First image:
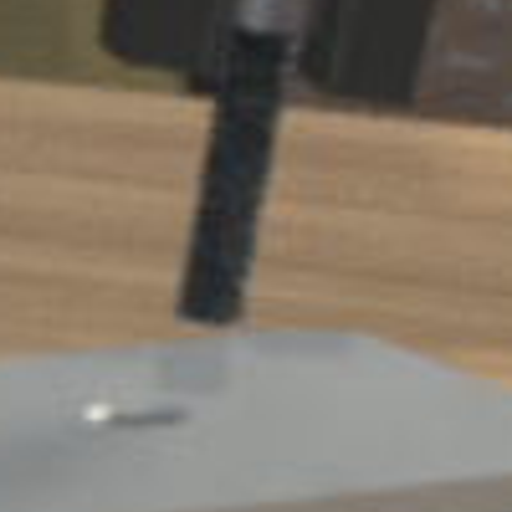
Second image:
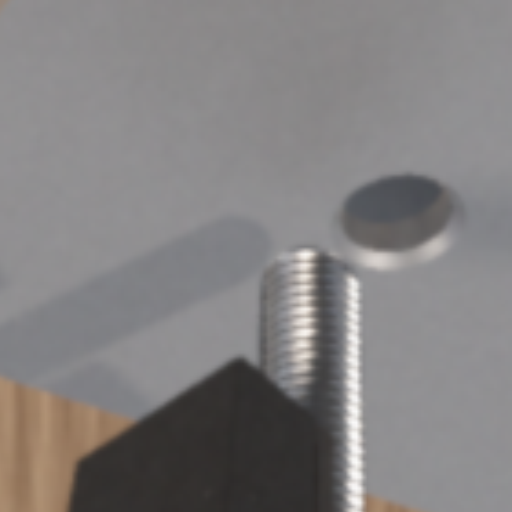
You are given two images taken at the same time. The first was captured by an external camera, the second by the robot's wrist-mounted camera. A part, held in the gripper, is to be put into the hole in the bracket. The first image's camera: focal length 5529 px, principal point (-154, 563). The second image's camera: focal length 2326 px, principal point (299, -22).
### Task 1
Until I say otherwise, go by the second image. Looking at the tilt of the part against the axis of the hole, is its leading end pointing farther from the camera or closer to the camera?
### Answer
farther
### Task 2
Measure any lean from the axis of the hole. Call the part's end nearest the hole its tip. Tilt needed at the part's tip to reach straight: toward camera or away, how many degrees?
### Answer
Toward, 9°
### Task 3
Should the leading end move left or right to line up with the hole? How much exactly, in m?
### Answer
right, 0.0079 m
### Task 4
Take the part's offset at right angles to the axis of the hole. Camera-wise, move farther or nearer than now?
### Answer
Farther
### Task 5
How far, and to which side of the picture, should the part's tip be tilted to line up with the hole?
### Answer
6° to the left
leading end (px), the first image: (206, 323)
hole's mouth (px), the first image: (138, 414)
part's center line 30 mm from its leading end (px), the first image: (259, 43)
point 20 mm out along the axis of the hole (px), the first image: (138, 226)
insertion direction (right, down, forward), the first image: [0.02, 0.97, 0.24]
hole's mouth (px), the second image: (398, 222)
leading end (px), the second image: (310, 281)
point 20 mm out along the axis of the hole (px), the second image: (437, 413)
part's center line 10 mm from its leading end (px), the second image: (309, 369)
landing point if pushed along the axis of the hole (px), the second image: (297, 203)
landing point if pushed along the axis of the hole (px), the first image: (206, 402)
